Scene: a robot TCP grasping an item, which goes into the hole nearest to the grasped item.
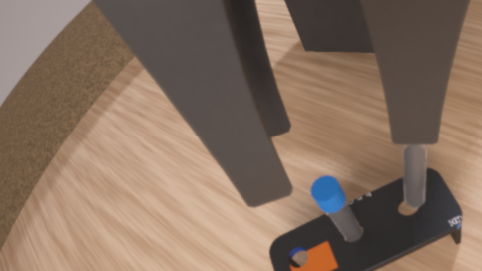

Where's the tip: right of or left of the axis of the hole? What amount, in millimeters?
Right, 2.8 mm
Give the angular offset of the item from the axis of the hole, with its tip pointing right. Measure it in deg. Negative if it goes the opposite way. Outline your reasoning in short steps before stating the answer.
Tip at (414, 207)
30 mm back along its center line: (414, 169)
If it were straight, that would be at (406, 172)
The difference has a component of 8.9 px right
At about 2.6 px/mm, that's 8.9 / 2.6 = 3.4 mm
Its upper end leans asin(3.4 / 30) = 7° that way, so its tip points left
=> -7
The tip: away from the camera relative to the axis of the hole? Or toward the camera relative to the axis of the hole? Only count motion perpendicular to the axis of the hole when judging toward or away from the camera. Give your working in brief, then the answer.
Tip at (414, 207), hole at (407, 205)
Gap along the axis ≈ 3.8 mm
Pushed straight in, it lands at (415, 211)
Its miss has a component of 8.0 px toward the camera
Scale that way ≈ 1.91 px/mm
Offset = 8.0 / 1.91 = 4.2 mm
=> Toward
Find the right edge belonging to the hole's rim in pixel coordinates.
(418, 202)
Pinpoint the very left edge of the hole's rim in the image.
(397, 208)
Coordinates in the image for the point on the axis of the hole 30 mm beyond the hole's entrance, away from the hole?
(398, 171)
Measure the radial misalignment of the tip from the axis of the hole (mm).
5.0 mm
